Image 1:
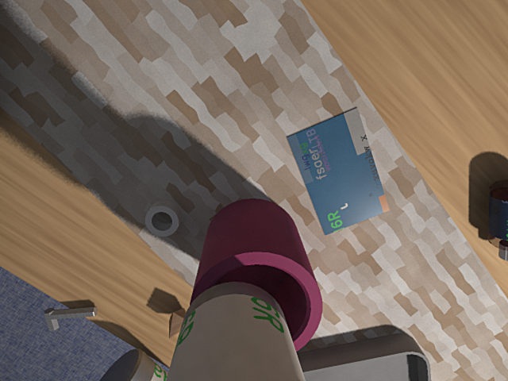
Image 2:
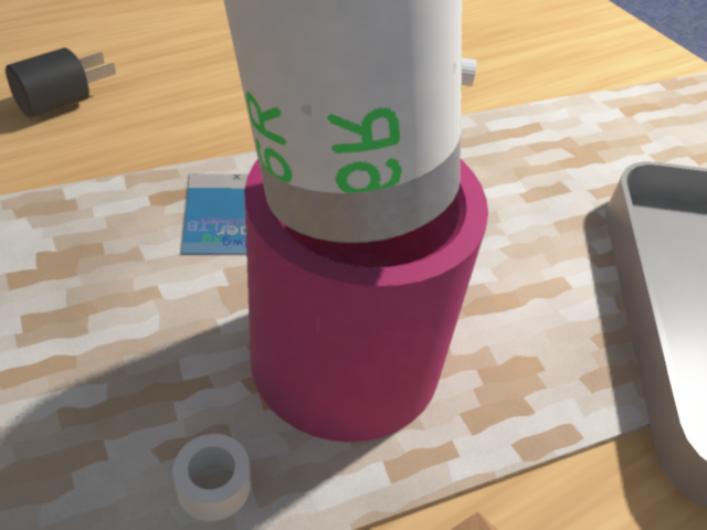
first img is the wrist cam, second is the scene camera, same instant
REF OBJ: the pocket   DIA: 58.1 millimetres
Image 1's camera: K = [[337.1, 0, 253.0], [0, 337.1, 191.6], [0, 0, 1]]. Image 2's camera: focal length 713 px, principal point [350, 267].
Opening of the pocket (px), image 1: [256, 311]
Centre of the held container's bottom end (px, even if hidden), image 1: [234, 330]
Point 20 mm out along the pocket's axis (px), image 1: [258, 336]
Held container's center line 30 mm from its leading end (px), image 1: [235, 365]
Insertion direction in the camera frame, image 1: [-0.03, -0.31, 0.95]
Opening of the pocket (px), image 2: [367, 194]
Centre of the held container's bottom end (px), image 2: [362, 185]
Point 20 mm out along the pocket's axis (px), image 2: [374, 142]
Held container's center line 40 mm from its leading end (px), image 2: [348, 52]
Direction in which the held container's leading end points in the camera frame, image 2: [0.10, 0.75, 0.66]
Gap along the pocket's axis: 1.35 cm
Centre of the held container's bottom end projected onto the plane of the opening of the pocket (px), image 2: [358, 220]
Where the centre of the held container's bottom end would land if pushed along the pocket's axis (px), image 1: [234, 313]
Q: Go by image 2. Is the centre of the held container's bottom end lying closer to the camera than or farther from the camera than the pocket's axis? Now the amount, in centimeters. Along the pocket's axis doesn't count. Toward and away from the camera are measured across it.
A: Closer, 1.21 cm
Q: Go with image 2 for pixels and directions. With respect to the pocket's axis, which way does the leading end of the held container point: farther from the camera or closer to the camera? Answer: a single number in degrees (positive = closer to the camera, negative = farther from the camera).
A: 4.8
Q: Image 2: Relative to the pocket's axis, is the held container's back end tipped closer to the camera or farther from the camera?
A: Farther
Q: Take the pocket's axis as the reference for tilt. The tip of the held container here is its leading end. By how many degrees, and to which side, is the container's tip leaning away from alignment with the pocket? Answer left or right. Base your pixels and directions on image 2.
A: 10.7 degrees, right
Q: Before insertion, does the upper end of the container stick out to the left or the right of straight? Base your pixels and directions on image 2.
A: left
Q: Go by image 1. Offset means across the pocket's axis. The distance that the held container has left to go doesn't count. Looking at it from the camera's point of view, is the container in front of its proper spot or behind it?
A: behind
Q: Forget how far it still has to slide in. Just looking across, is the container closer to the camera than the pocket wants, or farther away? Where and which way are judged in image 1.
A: farther away
